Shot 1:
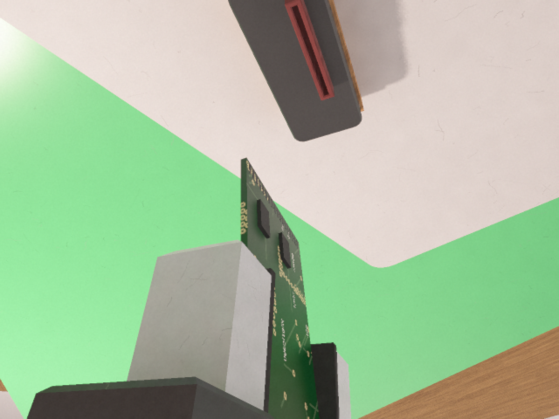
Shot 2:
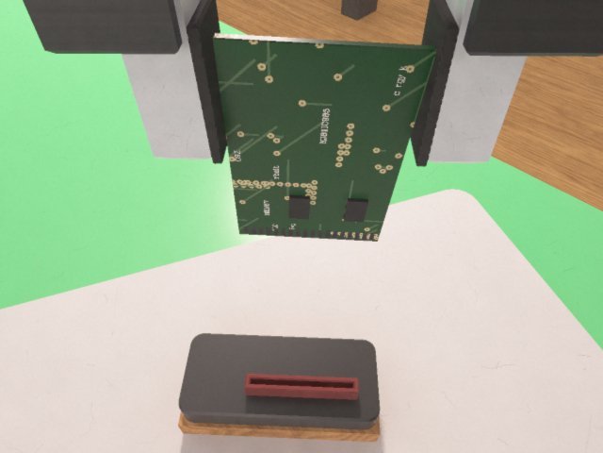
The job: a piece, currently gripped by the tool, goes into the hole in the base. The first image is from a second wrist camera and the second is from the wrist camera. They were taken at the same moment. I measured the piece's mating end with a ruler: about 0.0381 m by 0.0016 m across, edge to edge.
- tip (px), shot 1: [273, 205]
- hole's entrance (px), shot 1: [312, 55]
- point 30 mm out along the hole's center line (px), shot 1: [316, 105]
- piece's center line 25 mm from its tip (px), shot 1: [278, 282]
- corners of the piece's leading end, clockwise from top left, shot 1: [240, 158], [246, 156], [298, 241], [293, 243]
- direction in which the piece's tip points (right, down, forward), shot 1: [-0.06, -0.74, 0.67]
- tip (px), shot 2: [308, 235]
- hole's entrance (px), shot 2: [301, 383]
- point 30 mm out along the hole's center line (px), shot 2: [302, 347]
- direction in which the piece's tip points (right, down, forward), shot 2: [-0.04, 0.59, 0.81]
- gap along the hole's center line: 68.1 mm
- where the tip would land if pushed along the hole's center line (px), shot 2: [304, 345]
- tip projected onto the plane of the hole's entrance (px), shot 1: [274, 67]
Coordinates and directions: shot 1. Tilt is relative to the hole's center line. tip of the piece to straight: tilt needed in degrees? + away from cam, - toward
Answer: -3°
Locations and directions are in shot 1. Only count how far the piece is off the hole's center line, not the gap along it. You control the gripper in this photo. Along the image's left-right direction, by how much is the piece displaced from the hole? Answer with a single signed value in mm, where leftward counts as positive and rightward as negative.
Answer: +14.4 mm
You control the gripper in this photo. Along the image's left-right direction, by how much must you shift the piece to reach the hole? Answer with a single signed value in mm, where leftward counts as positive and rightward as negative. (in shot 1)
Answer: -14.4 mm
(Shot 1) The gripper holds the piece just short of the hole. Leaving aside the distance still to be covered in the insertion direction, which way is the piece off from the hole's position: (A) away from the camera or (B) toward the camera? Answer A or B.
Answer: A
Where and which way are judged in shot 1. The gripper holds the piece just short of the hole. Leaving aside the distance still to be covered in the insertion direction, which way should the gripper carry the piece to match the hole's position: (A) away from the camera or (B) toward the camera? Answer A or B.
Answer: B
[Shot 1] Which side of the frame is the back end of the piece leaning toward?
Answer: Right
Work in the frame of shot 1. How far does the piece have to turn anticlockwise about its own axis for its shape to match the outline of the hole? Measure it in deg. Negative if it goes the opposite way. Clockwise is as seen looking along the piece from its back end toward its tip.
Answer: 0
